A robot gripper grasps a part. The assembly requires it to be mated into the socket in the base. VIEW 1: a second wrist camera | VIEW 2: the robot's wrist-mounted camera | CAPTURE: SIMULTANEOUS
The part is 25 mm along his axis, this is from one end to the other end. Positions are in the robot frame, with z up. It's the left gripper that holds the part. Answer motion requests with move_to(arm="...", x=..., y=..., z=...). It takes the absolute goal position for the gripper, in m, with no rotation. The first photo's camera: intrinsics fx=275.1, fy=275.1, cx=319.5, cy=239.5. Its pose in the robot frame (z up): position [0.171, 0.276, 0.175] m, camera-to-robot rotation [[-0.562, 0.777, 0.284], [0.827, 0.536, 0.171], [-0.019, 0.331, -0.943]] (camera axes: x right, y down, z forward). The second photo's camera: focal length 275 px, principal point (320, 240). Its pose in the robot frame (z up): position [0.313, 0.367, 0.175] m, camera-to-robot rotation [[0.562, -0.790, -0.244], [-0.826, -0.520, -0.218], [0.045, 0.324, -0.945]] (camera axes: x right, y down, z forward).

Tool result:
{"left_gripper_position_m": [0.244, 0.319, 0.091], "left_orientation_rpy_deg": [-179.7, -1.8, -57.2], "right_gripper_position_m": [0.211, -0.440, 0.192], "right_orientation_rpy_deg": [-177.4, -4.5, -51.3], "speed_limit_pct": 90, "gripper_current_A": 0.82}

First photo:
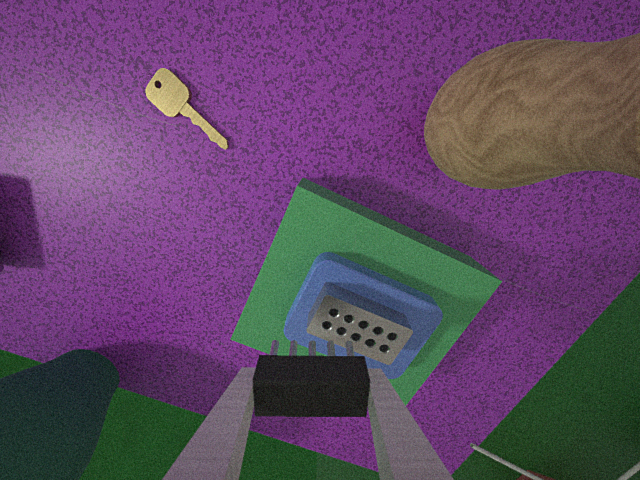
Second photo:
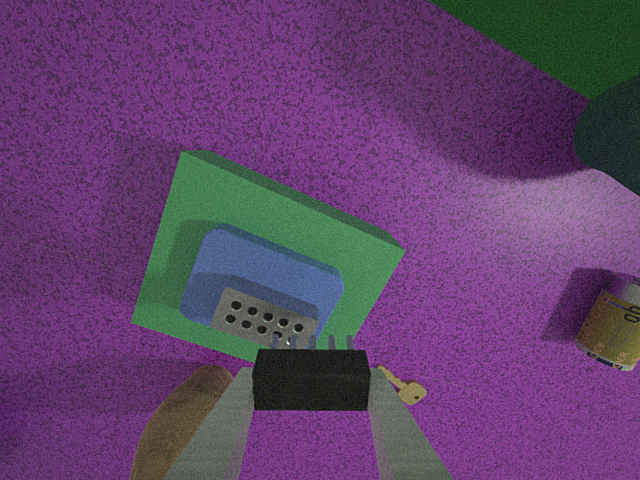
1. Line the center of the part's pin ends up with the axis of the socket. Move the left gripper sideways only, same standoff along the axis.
move_to(arm="left", x=0.232, y=0.338, z=0.091)

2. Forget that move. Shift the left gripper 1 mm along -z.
move_to(arm="left", x=0.244, y=0.319, z=0.090)
